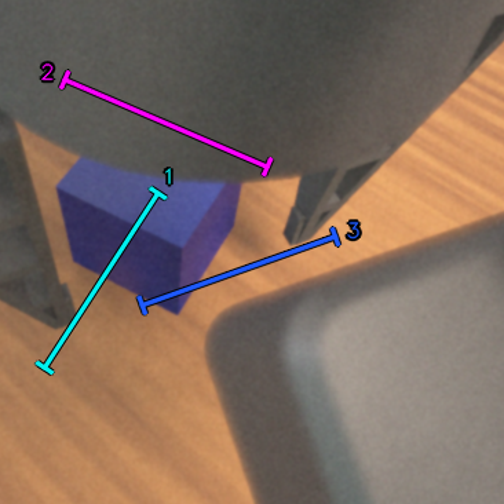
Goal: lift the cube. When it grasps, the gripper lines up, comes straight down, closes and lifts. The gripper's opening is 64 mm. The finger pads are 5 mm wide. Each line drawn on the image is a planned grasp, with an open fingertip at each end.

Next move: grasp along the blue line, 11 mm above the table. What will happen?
It slips out as the fingers close.
